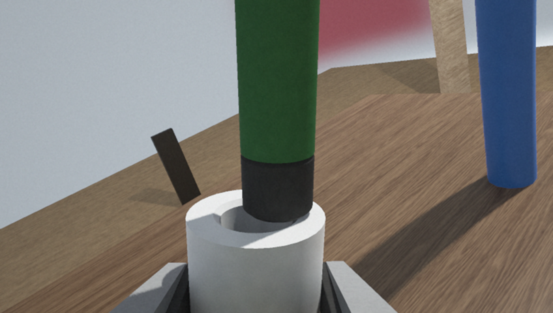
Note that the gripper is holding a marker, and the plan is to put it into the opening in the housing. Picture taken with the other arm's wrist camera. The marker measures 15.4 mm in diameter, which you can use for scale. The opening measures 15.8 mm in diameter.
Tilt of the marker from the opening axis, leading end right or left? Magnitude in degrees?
right, 1 degree
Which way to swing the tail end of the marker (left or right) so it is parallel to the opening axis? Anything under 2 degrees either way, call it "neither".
neither
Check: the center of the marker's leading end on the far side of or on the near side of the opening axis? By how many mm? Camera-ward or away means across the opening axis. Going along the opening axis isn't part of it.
far side, 1.7 mm
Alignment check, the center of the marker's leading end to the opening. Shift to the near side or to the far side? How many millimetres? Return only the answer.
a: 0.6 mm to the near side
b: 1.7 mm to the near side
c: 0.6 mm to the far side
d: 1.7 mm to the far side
b
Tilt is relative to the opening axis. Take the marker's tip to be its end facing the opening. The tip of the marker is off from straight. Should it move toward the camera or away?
toward
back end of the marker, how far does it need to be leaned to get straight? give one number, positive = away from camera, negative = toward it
+4°
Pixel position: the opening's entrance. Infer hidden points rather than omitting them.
[256, 213]
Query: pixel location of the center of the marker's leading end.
[277, 207]
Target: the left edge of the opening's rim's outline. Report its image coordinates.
[219, 212]
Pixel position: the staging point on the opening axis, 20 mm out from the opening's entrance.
[256, 120]
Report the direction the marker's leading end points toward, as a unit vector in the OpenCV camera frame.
[0.00, 0.94, 0.33]
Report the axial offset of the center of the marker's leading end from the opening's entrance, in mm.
0.6 mm
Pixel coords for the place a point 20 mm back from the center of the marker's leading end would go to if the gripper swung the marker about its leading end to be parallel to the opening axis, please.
[279, 116]
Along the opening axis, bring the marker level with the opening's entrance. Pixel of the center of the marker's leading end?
[277, 210]
